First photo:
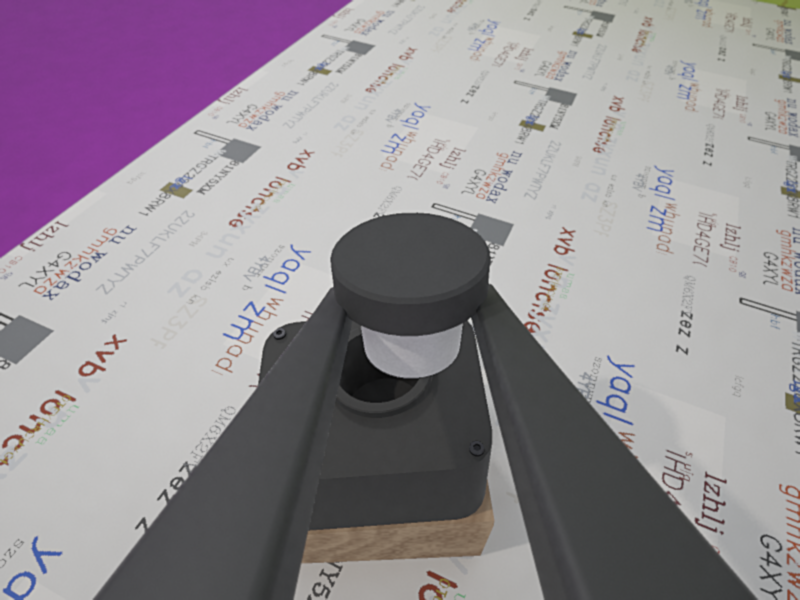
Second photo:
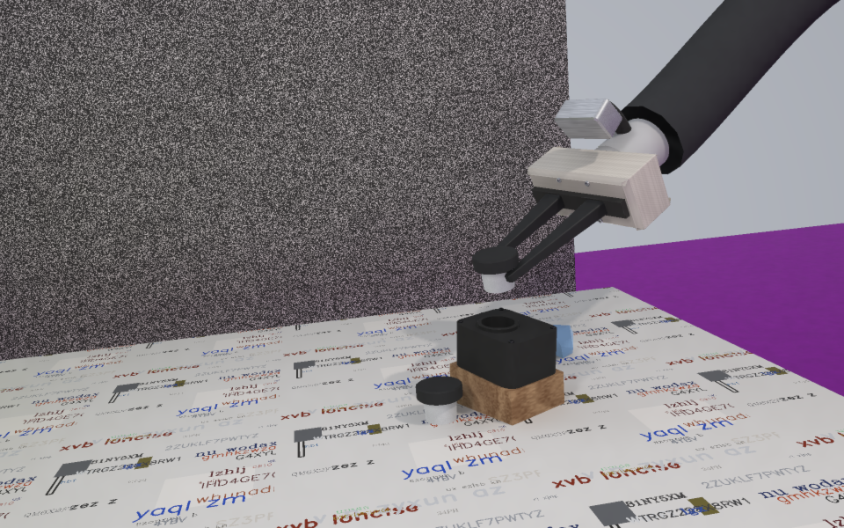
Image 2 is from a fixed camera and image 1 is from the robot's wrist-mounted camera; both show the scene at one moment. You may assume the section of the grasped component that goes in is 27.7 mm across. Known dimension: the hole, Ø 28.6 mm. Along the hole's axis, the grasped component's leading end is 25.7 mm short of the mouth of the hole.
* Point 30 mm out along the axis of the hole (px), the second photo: (498, 287)
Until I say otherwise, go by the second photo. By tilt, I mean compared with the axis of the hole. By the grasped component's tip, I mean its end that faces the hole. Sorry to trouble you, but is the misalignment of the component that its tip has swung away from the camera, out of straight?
Yes
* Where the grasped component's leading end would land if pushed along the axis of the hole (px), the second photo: (499, 315)
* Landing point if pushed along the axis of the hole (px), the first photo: (415, 393)
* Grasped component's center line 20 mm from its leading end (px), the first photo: (410, 284)
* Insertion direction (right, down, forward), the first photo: [0.06, 0.67, 0.74]
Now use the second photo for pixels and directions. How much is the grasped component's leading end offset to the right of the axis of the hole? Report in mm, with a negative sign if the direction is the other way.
1.0
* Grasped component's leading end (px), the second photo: (499, 287)
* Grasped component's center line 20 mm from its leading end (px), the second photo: (496, 265)
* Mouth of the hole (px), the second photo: (497, 321)
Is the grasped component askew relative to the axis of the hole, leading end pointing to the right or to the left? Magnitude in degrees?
8° right
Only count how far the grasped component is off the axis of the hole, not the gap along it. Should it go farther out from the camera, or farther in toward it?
Farther in toward the camera, 16.2 mm.
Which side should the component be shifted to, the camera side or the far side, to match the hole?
The camera side, 16.2 mm.
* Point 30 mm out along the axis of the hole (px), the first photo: (369, 303)
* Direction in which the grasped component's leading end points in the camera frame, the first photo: [0.03, 0.78, 0.62]
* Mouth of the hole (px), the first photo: (378, 364)
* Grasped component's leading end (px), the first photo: (412, 343)
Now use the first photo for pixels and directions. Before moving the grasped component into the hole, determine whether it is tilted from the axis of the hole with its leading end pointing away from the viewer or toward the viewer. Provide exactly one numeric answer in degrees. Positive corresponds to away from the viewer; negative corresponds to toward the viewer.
-10
